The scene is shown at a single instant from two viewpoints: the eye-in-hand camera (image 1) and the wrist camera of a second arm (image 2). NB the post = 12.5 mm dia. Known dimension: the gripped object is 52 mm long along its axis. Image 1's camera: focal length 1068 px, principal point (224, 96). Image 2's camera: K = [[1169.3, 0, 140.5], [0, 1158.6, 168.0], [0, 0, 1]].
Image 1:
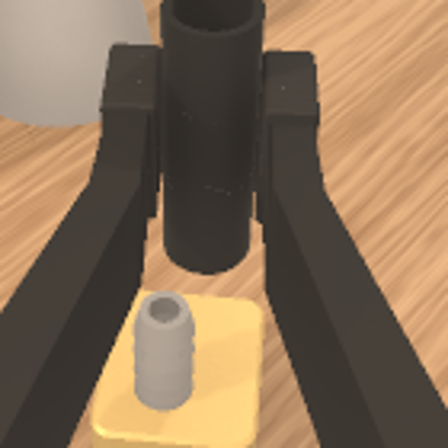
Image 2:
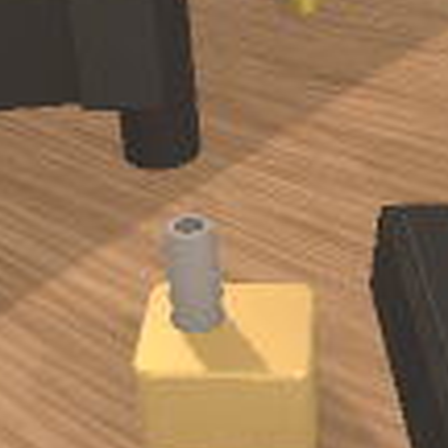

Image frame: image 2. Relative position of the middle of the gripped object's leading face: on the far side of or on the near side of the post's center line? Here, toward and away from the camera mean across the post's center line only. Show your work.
Image 2: bottom at (162, 152), post at (188, 225)
Image 1: bottom at (206, 242), post at (164, 309)
Let g be the gap along the axis, d the offset away from image 2's camera, and s the offset to the right in image 2
s ≈ -3.8 mm
In image 2 it looks 15.3 mm out along the axis: 0.85 g + 0.53 d = 15.3
In image 1 it looks 7.5 mm across the axis (right is positive): -1.0 d - 0.06 s = 7.5
Solving: g = 22.5 mm, d = -7.3 mm
=> near side
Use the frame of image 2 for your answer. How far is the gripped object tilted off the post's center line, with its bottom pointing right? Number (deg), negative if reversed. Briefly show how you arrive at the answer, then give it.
Bottom at (162, 152)
10 mm back along its center line: (157, 107)
If it were straight, that would be at (157, 108)
The difference has a component of 0.2 px right
At about 5.1 px/mm, that's 0.2 / 5.1 = 0.0 mm
Its top leans asin(0.0 / 10) = 0° that way
=> 0
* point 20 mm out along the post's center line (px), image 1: (164, 239)
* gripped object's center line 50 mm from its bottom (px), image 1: (212, 14)
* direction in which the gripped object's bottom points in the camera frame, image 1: [-0.03, 0.77, 0.63]
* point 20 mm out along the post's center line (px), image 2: (180, 144)
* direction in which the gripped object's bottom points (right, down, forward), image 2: [0.10, 0.87, 0.48]
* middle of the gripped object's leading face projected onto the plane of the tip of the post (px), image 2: (173, 245)
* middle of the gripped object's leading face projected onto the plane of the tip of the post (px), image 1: (203, 323)
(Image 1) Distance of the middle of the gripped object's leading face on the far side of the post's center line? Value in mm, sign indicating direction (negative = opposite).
-3.1
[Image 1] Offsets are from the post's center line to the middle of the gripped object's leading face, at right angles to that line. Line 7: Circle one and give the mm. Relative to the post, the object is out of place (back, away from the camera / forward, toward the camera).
Forward, toward the camera, 3.1 mm
